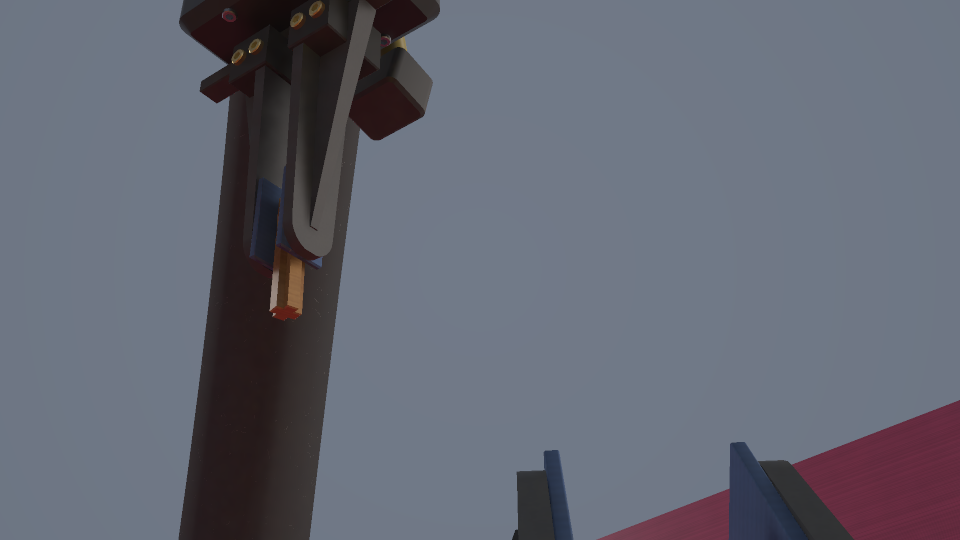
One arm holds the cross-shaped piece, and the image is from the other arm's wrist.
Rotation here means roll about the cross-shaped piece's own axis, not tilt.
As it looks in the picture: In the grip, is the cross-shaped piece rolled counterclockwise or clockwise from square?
counterclockwise

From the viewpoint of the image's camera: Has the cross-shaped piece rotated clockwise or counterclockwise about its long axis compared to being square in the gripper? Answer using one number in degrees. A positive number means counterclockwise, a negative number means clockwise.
+15
